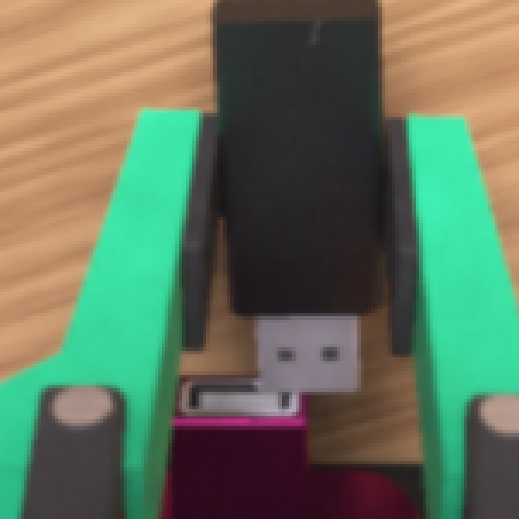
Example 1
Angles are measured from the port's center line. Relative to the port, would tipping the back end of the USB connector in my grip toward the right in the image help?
Yes

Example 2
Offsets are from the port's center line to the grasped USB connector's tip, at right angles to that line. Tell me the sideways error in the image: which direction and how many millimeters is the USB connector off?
Right, 8.5 mm

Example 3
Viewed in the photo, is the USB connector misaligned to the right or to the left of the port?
Right

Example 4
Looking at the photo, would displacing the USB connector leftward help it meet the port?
Yes

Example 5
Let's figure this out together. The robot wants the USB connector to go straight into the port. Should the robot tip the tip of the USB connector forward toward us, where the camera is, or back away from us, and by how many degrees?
Back away from us, 2 degrees.

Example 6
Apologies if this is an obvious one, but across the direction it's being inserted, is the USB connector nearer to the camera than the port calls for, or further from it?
further
